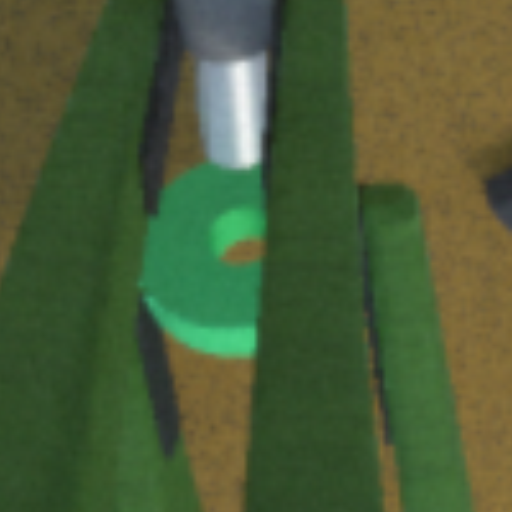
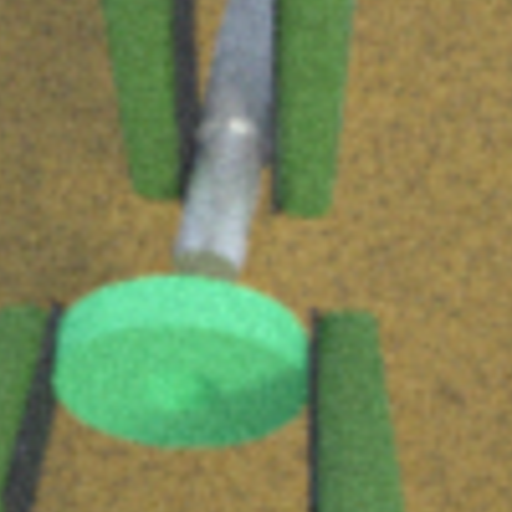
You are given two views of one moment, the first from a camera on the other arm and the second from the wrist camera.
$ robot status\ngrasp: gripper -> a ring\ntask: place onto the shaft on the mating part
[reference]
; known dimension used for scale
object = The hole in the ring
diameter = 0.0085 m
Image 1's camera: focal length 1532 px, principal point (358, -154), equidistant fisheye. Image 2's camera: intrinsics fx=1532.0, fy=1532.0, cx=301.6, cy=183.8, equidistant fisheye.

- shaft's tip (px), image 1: (236, 141)
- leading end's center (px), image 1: (242, 235)
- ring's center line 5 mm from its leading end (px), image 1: (250, 260)
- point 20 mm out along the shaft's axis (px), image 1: (246, 246)
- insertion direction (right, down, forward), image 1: [0.00, -0.79, -0.62]
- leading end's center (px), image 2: (183, 344)
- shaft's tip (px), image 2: (205, 268)
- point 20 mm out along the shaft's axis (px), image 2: (171, 421)
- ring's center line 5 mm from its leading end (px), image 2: (181, 384)
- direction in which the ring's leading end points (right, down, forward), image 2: [0.01, -0.80, 0.60]
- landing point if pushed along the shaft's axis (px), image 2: (205, 249)
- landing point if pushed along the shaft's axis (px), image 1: (236, 167)
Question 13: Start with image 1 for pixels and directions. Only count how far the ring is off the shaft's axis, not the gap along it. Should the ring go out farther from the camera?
Yes
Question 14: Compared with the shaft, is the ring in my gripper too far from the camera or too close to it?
It's too close to the camera.
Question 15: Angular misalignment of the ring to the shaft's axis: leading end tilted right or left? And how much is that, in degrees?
left, 8°
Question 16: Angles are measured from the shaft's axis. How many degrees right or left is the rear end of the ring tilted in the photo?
8° right.
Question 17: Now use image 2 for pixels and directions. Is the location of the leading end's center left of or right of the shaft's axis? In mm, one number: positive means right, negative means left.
-0.5
